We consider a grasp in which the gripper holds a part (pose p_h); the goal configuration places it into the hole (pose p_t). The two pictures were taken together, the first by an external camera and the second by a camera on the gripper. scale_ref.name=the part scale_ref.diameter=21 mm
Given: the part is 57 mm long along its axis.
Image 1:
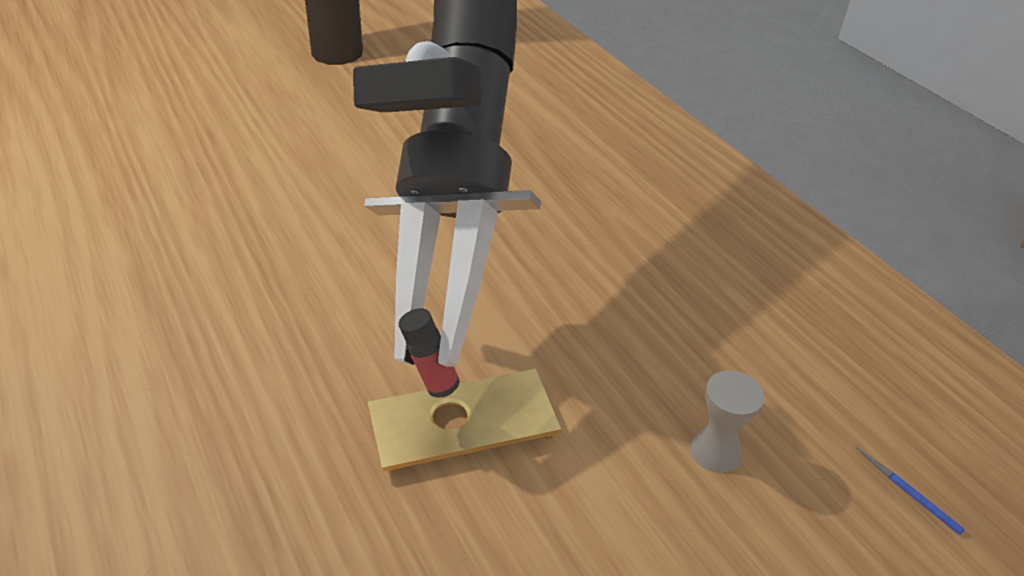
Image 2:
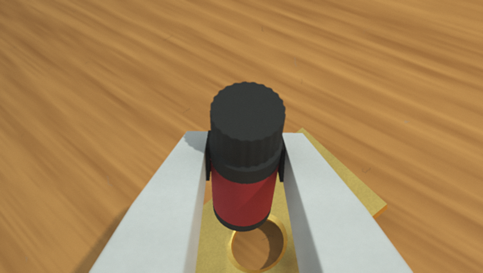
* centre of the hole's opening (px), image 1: (450, 413)
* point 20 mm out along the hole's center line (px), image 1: (449, 393)
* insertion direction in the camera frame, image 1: [-0.03, 0.73, 0.68]
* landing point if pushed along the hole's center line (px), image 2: (261, 234)
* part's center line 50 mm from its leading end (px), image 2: (246, 125)
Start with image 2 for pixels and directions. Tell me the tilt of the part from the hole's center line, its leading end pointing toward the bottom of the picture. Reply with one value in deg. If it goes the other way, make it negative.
1
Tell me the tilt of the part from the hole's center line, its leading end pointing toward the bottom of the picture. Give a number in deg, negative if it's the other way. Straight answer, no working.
1
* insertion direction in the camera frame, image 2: [0.29, 0.54, 0.79]
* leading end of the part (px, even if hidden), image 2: (241, 206)
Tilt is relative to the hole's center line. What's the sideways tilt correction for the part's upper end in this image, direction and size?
Left, 18°
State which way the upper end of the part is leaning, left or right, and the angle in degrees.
Right, 18 degrees
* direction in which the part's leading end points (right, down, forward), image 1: [0.27, 0.77, 0.58]
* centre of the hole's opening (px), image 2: (255, 241)
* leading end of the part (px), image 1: (444, 387)
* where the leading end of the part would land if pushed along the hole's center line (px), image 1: (445, 415)
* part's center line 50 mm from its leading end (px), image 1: (418, 328)
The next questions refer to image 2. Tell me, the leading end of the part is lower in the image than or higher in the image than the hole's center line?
higher
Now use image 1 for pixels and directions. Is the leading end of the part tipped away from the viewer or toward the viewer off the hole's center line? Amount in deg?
toward, 7 degrees
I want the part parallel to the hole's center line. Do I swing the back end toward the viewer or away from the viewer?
toward
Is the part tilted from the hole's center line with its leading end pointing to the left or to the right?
right
